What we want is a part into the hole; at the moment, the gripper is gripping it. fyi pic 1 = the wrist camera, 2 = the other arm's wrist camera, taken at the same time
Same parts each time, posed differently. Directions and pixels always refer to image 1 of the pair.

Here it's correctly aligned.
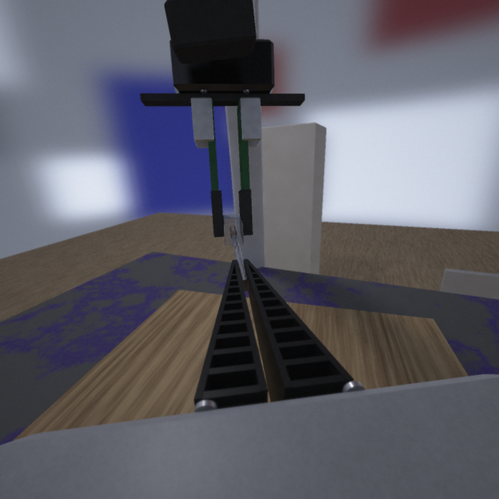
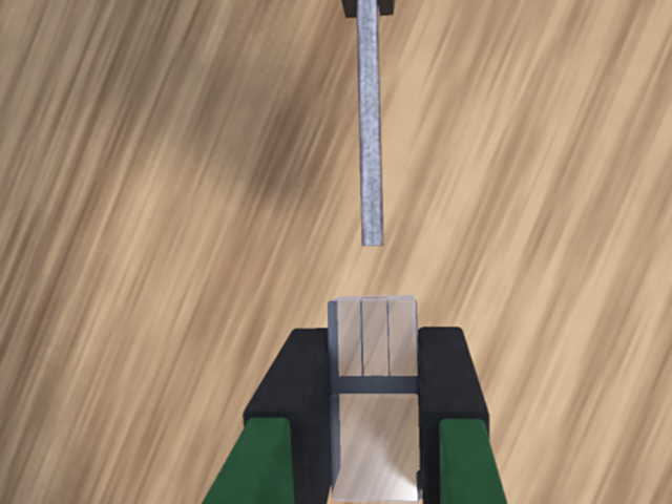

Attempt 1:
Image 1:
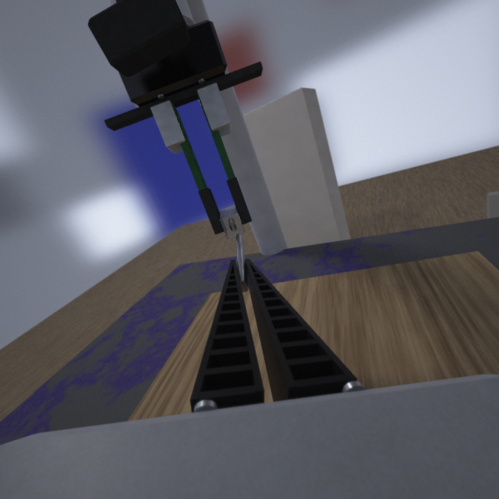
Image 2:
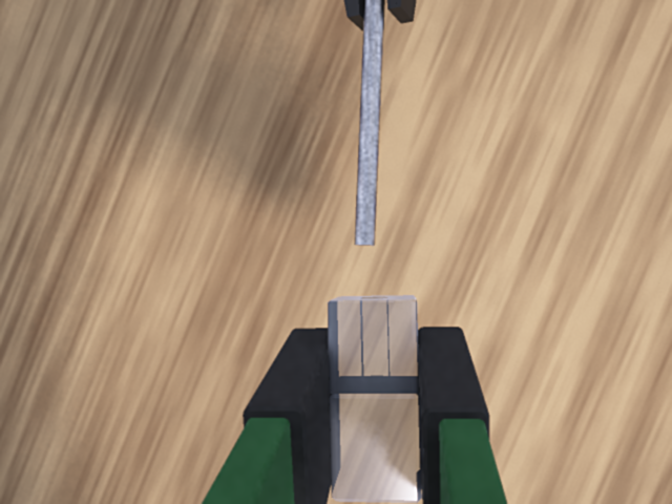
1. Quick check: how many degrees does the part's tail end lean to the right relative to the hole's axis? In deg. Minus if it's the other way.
-4
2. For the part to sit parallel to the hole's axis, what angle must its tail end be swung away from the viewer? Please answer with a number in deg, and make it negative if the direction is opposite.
0
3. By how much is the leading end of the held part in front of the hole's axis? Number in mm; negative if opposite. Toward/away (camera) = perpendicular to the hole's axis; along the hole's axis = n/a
-6.9

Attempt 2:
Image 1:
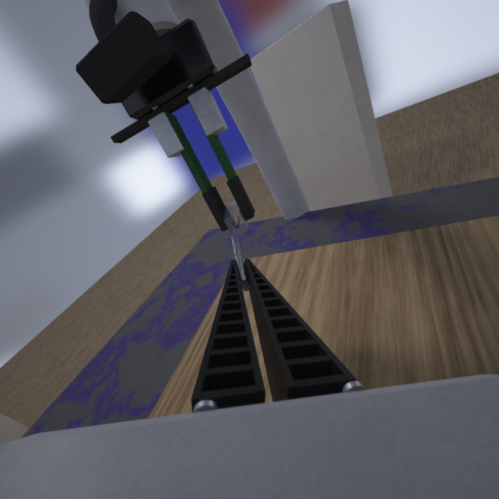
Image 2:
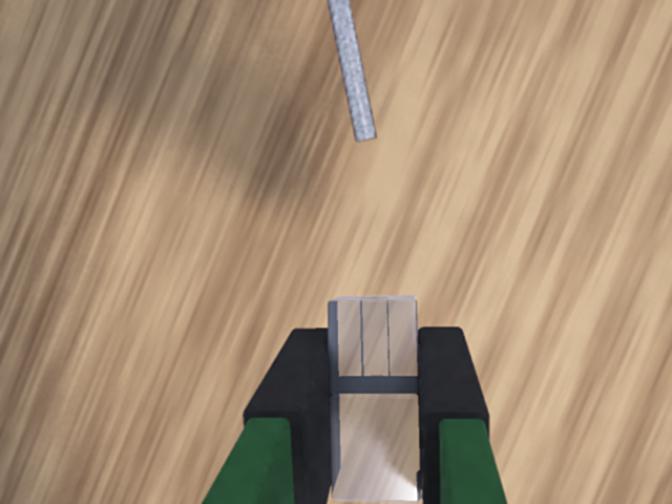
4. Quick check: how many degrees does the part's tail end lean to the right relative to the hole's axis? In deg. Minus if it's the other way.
+5
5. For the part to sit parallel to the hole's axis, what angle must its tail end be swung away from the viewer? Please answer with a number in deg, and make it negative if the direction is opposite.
+11
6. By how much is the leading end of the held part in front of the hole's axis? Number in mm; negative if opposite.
+2.9

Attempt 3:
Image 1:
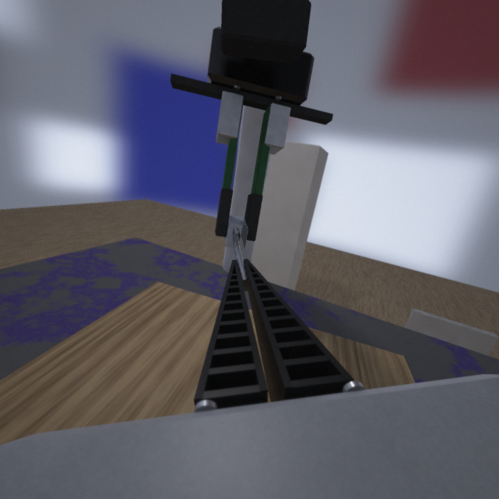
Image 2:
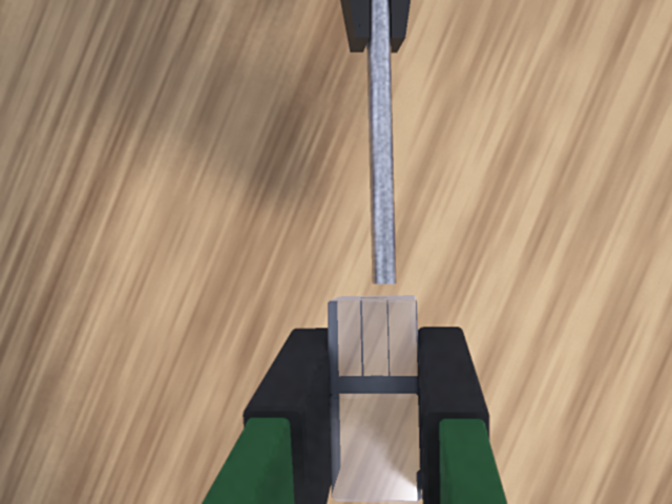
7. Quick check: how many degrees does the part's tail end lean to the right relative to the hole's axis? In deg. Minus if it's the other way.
0
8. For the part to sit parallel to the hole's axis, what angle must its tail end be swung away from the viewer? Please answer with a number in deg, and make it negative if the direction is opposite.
0

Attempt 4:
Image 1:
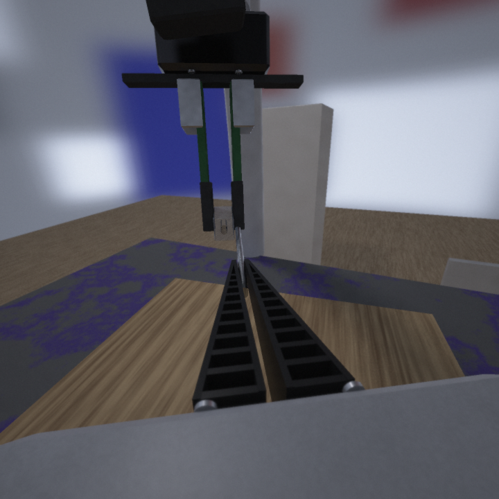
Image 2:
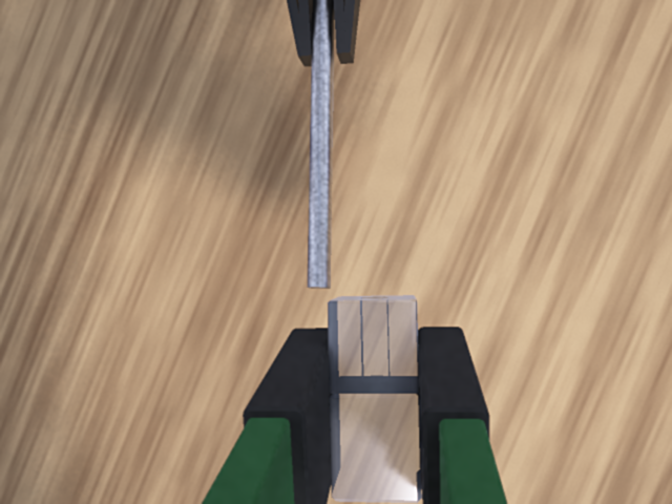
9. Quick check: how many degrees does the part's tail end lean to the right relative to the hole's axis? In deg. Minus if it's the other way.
-2
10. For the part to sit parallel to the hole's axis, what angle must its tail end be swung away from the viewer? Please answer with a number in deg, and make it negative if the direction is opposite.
-5
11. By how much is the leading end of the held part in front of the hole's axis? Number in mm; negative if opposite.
-1.2

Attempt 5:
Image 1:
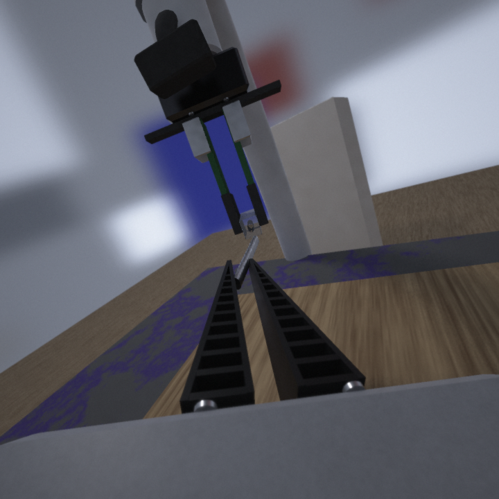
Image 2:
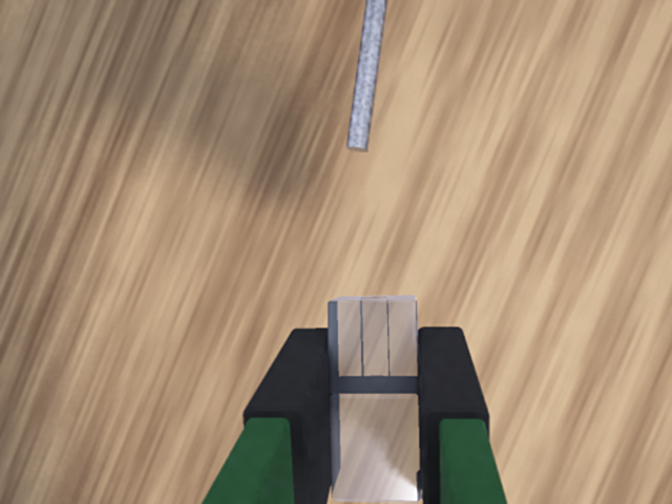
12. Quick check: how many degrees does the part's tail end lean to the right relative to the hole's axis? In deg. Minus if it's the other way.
-10
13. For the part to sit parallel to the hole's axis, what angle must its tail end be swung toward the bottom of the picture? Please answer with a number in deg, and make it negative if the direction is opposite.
-1
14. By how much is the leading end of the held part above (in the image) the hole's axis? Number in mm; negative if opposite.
-2.1
